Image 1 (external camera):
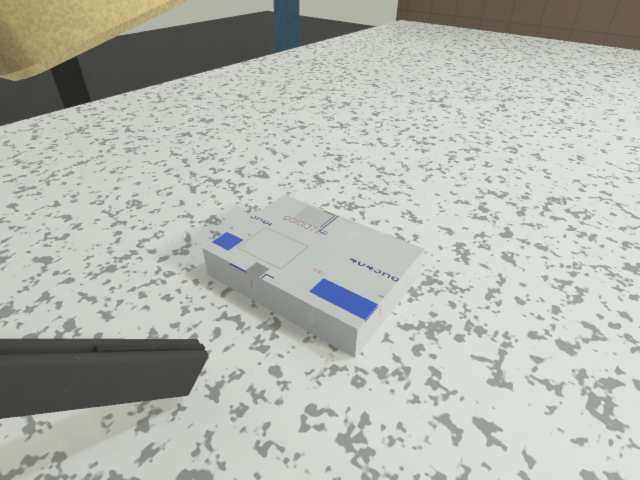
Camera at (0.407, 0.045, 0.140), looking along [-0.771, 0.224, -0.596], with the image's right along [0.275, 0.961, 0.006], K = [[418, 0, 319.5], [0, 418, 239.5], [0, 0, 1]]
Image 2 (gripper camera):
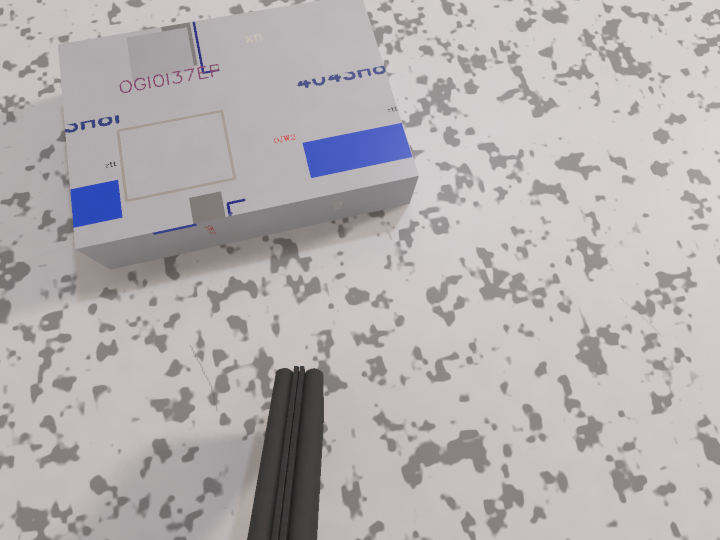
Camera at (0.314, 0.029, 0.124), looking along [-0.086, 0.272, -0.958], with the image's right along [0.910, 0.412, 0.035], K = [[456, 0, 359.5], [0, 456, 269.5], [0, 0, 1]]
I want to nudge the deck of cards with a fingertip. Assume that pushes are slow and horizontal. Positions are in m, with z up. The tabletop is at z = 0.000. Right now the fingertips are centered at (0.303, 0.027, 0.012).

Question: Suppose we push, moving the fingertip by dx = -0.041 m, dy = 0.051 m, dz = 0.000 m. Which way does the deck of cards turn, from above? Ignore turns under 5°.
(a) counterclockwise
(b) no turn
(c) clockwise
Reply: b

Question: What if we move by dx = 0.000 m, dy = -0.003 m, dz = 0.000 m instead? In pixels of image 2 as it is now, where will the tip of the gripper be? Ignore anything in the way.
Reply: (296, 403)

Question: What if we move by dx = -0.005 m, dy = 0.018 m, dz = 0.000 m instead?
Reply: (317, 315)
